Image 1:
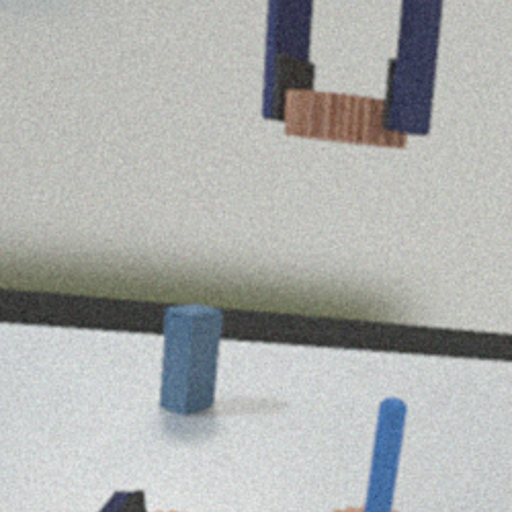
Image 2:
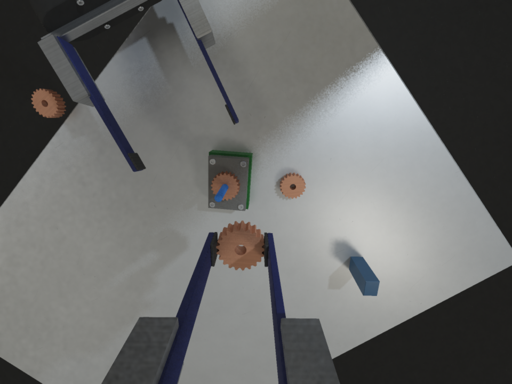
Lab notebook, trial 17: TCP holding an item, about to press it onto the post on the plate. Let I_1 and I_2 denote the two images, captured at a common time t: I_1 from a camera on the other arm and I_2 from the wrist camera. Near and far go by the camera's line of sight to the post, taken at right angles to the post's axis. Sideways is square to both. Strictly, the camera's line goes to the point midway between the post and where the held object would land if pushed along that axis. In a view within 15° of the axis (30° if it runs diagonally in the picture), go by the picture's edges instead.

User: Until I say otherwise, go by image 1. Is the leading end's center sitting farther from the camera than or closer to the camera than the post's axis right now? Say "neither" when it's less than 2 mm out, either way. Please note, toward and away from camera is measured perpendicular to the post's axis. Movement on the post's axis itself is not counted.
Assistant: farther

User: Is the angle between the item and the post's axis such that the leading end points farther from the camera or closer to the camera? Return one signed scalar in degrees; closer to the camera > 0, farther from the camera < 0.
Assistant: 2

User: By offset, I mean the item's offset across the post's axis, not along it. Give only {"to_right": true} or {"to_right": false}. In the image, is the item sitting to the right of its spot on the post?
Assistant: {"to_right": false}

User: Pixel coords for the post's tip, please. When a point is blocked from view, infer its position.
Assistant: (394, 400)

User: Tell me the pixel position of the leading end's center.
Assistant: (346, 142)

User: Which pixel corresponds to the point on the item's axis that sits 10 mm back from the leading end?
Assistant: (349, 102)

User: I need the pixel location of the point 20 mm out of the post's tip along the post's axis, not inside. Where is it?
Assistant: (405, 324)

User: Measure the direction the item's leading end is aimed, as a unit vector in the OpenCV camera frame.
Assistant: [-0.11, 0.97, 0.22]

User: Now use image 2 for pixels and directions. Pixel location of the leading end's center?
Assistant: (241, 241)

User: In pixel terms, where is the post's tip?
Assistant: (218, 198)

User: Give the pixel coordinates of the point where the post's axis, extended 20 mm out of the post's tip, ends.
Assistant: (213, 206)

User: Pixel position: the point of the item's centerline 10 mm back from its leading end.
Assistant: (240, 249)

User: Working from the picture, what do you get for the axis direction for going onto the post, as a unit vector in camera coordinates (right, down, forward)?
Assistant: [0.05, -0.32, 0.95]

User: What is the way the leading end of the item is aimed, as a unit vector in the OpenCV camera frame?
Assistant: [0.00, -0.32, 0.95]

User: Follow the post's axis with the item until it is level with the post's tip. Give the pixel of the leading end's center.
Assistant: (248, 207)

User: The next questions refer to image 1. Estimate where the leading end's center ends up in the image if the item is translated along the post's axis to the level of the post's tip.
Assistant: (318, 366)

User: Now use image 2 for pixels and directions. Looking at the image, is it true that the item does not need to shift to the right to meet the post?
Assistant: Yes
